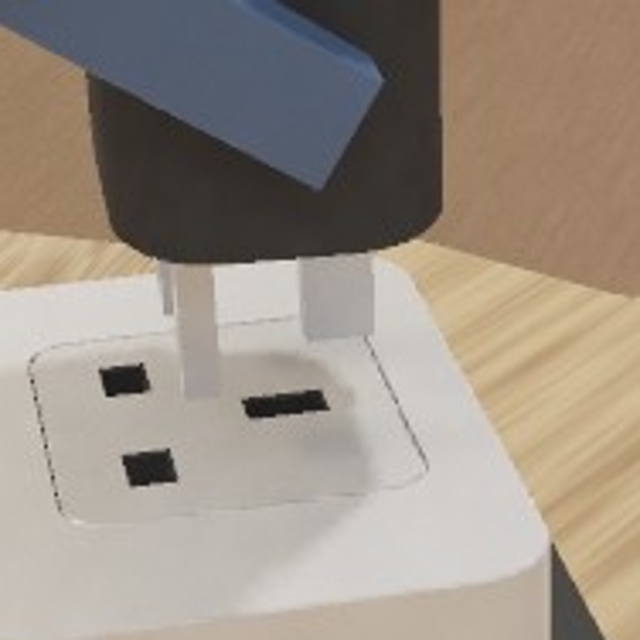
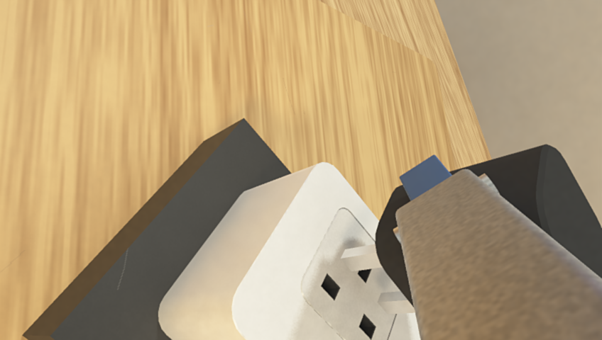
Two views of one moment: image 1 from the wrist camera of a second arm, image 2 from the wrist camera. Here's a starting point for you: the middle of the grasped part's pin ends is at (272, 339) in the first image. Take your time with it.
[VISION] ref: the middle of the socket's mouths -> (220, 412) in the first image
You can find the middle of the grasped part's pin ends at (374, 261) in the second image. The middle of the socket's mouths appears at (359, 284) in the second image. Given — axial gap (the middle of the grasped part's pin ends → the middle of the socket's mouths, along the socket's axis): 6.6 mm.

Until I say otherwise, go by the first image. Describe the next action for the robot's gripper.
Move the grasped part 7 mm left and 4 mm toward the camera. Then push it straight in.
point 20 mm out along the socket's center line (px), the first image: (205, 244)
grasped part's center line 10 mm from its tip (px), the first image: (268, 255)
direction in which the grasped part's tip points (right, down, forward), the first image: [0.00, 0.79, 0.61]
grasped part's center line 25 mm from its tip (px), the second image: (437, 252)
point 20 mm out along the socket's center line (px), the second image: (405, 280)
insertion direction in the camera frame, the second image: [-0.67, 0.25, 0.70]
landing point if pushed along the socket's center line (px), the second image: (360, 263)
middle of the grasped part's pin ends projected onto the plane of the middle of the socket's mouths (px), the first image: (276, 392)
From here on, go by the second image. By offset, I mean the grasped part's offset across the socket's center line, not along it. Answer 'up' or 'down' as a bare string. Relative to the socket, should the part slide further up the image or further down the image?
down
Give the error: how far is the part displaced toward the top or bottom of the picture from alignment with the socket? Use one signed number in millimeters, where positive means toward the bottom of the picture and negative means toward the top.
-7 mm
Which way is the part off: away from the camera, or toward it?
away
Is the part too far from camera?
Yes
